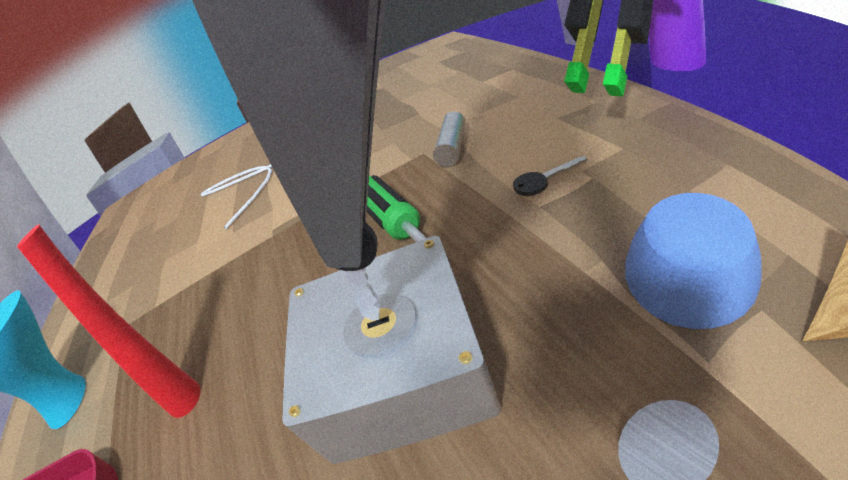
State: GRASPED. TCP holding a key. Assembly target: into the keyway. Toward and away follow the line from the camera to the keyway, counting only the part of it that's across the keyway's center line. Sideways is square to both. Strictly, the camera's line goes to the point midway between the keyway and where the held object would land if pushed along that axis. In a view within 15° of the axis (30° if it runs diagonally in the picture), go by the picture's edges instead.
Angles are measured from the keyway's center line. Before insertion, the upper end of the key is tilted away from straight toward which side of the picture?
Right
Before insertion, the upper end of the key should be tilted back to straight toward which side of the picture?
Left
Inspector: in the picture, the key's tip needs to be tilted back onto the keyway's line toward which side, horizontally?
Right
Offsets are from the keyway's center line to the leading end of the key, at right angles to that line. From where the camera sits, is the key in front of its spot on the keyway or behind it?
in front
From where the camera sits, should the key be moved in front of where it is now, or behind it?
behind
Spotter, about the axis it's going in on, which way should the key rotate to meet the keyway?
Counterclockwise
